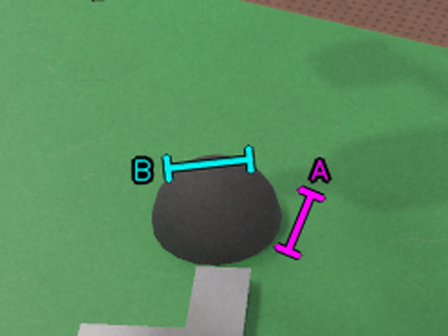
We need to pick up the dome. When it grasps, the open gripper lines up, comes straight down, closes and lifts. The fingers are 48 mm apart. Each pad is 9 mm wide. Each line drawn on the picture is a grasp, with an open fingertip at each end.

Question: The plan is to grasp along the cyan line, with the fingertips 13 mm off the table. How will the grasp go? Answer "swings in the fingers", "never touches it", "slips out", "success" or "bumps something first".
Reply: slips out
